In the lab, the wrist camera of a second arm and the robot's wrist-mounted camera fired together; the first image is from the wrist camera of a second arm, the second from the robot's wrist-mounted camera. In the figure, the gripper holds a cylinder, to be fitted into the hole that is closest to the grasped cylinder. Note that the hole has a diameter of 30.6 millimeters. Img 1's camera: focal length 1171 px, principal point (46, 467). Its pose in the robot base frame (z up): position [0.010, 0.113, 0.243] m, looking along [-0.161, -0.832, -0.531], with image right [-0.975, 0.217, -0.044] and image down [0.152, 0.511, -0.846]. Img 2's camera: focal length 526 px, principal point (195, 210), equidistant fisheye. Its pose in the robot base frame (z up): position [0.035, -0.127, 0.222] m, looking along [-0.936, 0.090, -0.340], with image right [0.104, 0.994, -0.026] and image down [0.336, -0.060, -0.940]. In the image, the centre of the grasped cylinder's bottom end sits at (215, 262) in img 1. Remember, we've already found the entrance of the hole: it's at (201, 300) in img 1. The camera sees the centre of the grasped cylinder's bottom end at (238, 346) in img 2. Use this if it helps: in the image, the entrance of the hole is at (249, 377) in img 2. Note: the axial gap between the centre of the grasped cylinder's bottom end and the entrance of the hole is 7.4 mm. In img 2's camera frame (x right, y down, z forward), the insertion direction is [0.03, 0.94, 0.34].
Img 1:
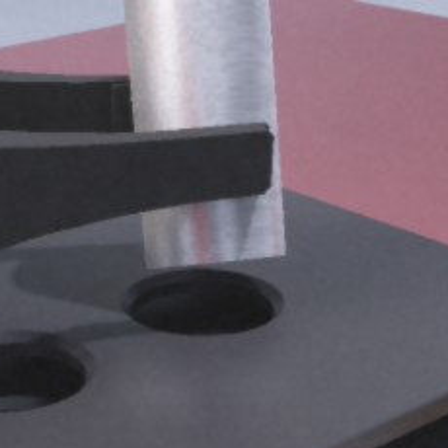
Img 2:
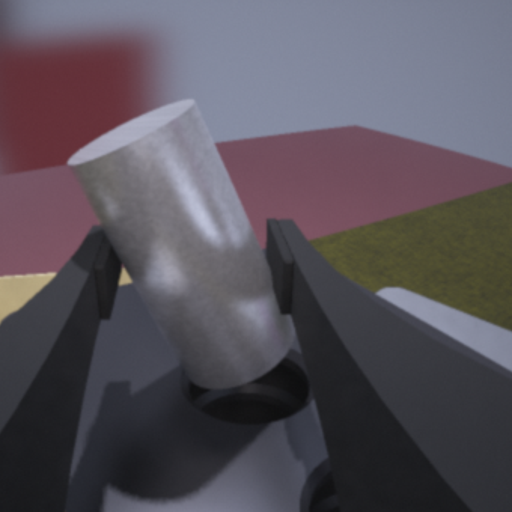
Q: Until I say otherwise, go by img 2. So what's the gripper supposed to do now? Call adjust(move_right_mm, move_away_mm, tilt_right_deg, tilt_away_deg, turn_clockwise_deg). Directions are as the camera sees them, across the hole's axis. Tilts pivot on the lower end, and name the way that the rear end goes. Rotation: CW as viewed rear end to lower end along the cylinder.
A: adjust(2.9, -3.1, 23, 3, 0)
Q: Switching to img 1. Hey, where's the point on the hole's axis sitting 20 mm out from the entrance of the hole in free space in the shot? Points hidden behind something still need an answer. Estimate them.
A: (204, 210)
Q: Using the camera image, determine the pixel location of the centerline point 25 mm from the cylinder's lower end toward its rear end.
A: (206, 140)
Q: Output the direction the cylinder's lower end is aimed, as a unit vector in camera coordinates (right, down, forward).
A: [0.10, 0.98, 0.16]
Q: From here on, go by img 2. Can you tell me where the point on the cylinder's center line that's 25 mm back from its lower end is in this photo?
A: (197, 264)
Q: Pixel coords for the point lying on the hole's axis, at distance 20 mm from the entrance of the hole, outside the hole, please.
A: (251, 309)
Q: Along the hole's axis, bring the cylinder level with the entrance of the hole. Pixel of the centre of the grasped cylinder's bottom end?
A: (238, 370)
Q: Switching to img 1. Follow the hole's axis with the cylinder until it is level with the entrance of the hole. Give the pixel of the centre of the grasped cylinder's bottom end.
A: (214, 294)
